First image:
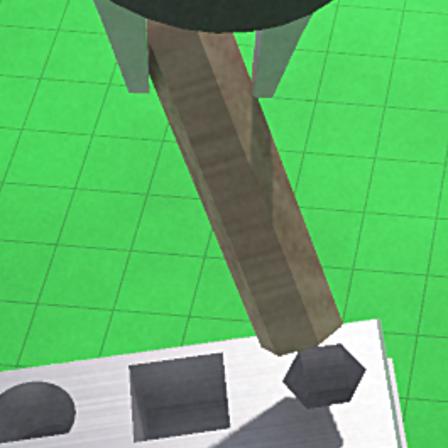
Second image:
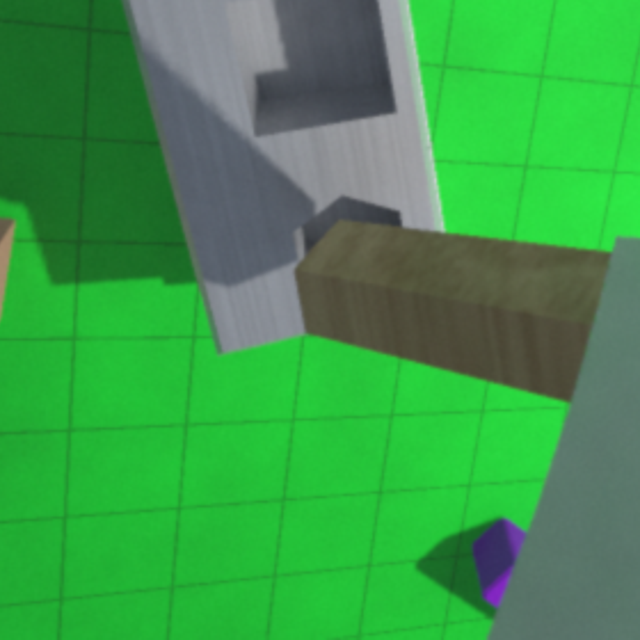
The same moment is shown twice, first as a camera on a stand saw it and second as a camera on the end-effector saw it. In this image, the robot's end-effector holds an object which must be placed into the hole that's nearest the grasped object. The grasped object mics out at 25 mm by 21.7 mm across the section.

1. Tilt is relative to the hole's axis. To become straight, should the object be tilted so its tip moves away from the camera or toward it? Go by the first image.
It should be tilted so its tip moves away from the camera.
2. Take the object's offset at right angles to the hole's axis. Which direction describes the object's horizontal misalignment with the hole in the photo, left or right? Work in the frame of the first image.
Left
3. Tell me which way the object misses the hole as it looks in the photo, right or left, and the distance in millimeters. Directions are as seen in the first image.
Left, 4 millimeters
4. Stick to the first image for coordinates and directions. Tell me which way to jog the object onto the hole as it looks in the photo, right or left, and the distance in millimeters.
Right, 4 millimeters
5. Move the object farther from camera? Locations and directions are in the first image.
Yes
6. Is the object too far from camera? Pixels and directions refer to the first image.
No
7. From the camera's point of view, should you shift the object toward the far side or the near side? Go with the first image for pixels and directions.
The far side
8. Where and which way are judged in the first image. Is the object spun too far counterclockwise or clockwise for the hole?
Clockwise
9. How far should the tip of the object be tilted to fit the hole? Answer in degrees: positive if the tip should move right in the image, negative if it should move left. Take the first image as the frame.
-9°
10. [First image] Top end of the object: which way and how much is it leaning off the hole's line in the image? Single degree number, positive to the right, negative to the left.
-9°
